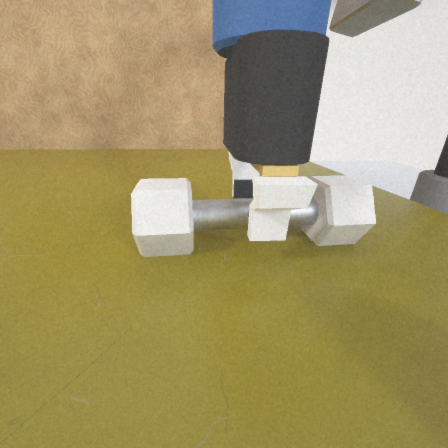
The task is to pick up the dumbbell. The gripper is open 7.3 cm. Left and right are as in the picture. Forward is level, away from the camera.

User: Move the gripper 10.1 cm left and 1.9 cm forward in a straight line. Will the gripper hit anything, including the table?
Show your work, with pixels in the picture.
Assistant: Path of the gripper's tip: (253, 213) to (136, 202)
Height above the table: 2.6 cm to 2.6 cm
After 3.9 cm, a finger hits the dumbbell at (192, 230).
Answer: Yes.
